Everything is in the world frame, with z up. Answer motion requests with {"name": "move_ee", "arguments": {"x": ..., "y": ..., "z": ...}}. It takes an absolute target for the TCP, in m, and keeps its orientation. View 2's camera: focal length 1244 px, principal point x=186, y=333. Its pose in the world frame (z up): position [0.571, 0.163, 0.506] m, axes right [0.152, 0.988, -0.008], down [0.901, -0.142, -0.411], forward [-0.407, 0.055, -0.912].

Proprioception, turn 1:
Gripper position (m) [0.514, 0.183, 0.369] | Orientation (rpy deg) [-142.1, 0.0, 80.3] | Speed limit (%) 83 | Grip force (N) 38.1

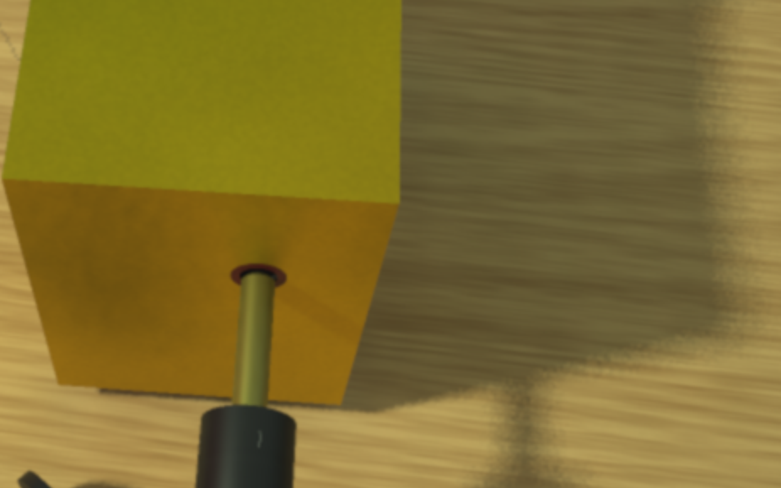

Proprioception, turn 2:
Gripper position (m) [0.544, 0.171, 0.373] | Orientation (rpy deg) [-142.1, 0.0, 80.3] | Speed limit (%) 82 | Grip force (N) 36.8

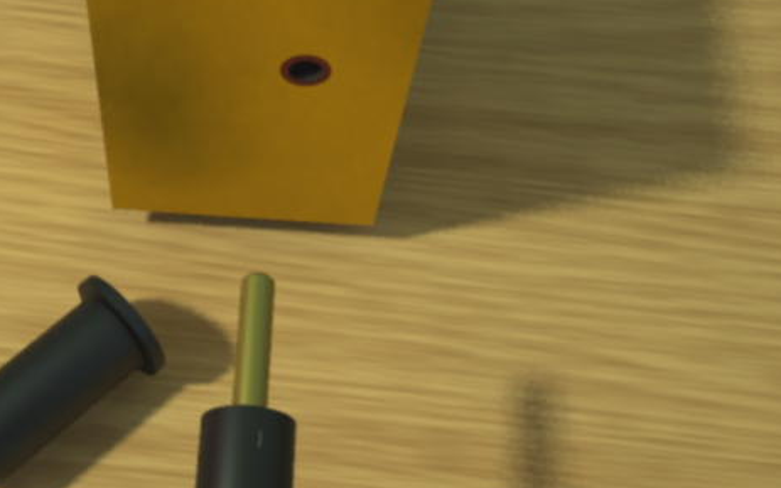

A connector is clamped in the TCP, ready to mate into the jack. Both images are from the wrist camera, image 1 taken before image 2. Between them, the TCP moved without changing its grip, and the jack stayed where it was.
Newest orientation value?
[-142.1, 0.0, 80.3]
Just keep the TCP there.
{"name": "move_ee", "arguments": {"x": 0.544, "y": 0.171, "z": 0.373}}
